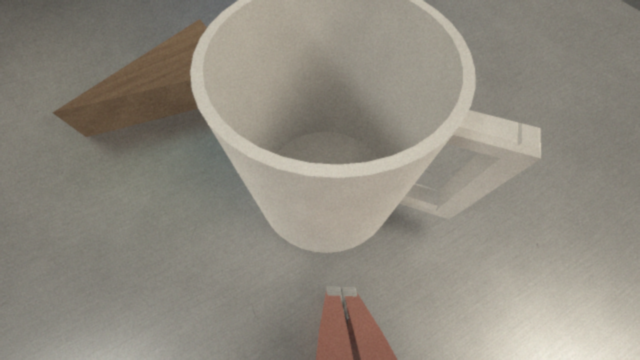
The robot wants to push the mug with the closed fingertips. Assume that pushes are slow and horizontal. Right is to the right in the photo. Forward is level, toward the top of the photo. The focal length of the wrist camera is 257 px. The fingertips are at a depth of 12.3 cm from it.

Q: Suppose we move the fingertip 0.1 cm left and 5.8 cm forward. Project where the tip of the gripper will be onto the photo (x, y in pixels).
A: [335, 188]

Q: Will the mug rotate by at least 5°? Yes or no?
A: No
